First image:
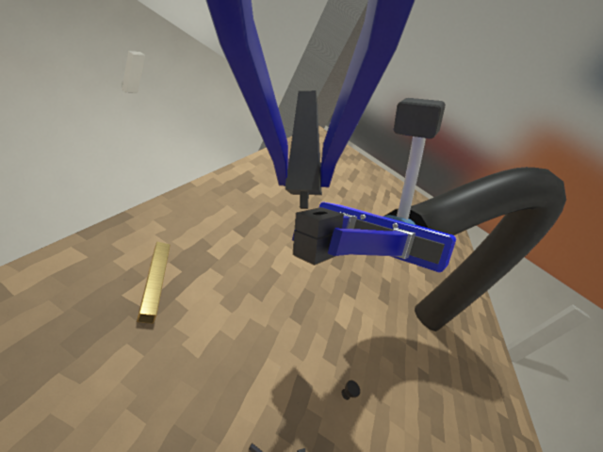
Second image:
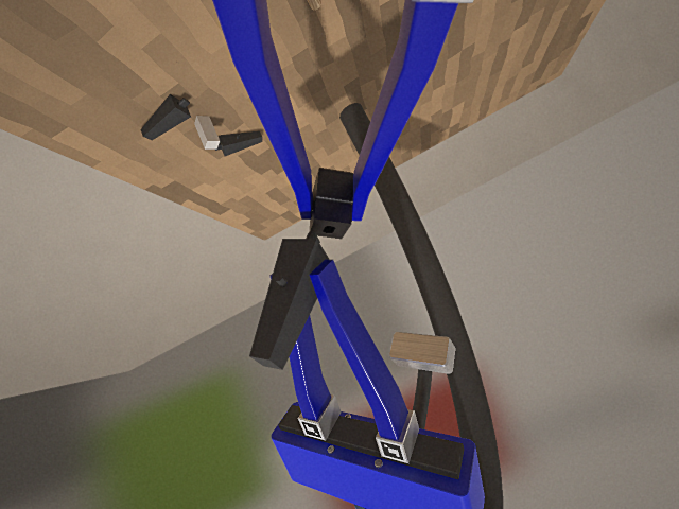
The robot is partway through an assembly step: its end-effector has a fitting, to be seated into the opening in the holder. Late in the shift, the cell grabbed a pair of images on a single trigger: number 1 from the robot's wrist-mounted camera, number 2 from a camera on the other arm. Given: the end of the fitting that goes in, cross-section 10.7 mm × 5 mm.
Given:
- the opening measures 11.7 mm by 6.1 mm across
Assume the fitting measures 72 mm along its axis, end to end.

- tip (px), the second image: (314, 237)
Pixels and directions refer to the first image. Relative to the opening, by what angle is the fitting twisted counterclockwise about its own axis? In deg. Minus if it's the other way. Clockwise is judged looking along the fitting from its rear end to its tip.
34
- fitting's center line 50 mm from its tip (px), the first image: (306, 129)
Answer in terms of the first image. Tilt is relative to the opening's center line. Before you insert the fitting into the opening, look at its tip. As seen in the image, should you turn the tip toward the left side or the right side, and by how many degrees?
The left side, 3 degrees
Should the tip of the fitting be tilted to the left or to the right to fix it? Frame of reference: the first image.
The tip should be tilted to the left.
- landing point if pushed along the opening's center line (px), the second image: (314, 233)
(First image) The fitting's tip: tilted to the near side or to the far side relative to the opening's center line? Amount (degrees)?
near side, 19°
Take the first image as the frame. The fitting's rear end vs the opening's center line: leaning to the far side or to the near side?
far side
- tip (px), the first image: (303, 208)
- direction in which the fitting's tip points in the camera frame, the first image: [-0.04, 1.00, -0.02]
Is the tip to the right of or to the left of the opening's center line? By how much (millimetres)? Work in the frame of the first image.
left, 10 mm
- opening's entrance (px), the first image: (320, 213)
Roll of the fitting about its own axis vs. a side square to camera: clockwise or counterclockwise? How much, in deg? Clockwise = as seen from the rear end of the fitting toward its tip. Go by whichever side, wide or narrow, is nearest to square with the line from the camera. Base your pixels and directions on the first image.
Hard to tell from this view: somewhere between 18° clockwise and 10° counterclockwise. I'd look again from closer, or from another side.
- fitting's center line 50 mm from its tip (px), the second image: (282, 319)
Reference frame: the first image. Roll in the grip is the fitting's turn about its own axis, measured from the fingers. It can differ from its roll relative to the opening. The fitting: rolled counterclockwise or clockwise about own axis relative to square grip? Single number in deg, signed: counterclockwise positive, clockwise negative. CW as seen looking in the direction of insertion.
-7
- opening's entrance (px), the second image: (329, 229)
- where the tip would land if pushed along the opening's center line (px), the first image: (303, 212)
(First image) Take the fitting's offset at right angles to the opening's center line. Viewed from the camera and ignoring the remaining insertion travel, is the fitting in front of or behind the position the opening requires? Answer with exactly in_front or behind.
in_front
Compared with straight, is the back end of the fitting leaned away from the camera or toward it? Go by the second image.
Toward the camera
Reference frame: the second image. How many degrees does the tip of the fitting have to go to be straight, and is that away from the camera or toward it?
15°, toward the camera
